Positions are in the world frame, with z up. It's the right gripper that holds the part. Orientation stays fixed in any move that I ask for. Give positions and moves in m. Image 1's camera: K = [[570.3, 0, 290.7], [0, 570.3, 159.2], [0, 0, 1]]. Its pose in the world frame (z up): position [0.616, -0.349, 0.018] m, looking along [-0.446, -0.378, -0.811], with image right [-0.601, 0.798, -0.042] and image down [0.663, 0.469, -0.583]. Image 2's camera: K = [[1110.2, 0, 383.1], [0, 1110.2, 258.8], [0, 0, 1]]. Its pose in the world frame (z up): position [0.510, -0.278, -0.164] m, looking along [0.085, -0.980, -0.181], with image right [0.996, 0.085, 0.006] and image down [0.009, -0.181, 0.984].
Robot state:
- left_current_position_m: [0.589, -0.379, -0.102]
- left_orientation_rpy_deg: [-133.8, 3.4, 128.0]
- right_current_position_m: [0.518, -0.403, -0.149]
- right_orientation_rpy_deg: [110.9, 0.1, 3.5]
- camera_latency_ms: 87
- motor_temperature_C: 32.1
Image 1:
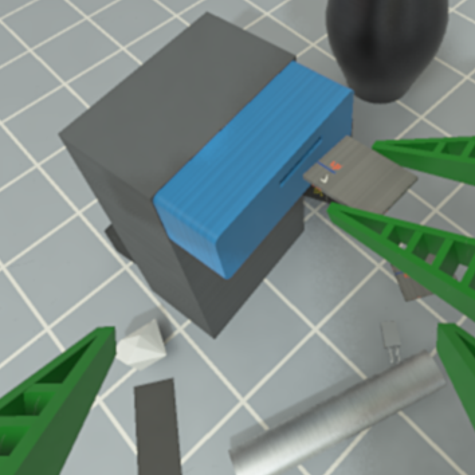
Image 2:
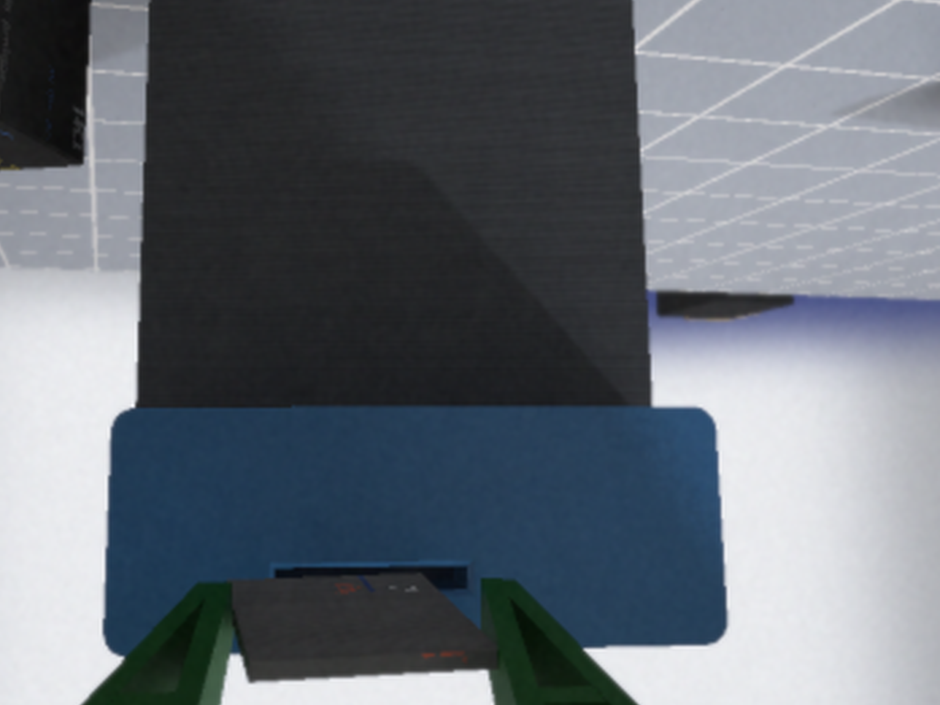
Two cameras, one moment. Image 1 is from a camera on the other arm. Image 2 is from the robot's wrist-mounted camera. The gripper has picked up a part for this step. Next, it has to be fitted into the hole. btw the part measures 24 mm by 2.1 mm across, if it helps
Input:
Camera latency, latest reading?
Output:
87 ms
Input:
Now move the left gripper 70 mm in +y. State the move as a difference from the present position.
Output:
[0.000, 0.070, 0.000]
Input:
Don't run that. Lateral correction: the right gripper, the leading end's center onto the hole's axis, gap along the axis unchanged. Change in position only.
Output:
[0.006, 0.000, 0.000]
